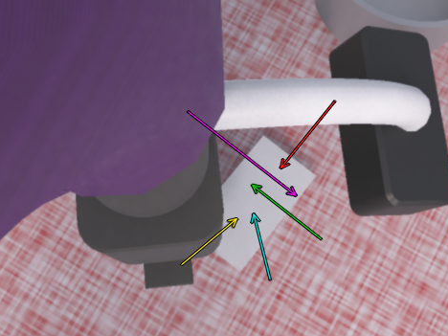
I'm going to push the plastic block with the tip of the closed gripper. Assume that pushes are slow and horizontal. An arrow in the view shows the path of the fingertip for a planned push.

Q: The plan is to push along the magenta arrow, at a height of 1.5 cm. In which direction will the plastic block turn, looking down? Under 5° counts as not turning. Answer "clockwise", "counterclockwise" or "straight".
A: clockwise
